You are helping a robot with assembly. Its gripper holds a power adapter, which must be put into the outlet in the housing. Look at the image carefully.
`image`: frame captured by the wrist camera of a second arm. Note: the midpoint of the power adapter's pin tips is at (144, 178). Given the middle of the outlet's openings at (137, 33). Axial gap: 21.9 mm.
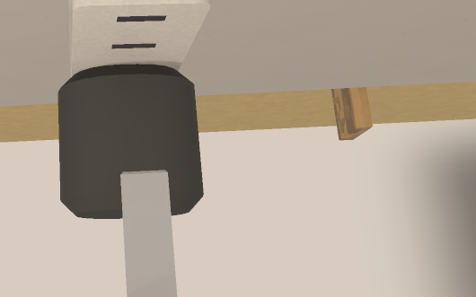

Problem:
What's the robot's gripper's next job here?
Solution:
Twist the power adapter 6° clockwise, as seen from its rear end. Then push it straight in.
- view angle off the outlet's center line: 71°
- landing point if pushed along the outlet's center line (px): (135, 33)
